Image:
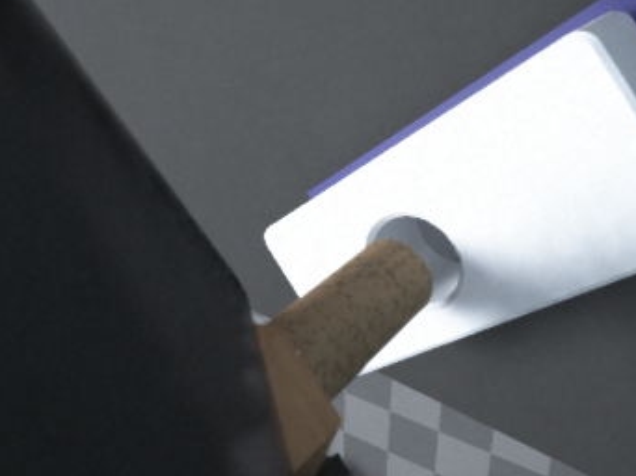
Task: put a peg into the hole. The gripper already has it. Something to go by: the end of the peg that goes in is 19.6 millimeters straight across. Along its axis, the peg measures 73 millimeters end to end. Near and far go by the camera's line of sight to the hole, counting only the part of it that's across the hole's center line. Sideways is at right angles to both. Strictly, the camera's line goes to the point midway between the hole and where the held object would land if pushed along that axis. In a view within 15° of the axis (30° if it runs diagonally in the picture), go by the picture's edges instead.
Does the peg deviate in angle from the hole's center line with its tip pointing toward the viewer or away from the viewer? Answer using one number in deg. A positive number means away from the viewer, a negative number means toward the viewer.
-3
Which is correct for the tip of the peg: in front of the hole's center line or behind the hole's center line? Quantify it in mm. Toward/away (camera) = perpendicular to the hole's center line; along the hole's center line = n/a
1 mm behind
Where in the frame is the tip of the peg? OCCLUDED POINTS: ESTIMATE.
[395, 276]
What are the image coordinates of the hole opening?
[412, 263]
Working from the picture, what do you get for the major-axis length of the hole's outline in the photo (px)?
97
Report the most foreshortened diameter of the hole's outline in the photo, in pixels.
77
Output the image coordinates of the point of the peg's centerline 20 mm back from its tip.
[349, 317]
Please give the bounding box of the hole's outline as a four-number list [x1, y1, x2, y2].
[370, 218, 457, 306]
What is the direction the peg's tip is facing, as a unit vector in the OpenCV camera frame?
[0.58, -0.36, 0.73]
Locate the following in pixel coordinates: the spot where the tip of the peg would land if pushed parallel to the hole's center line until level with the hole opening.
[409, 264]
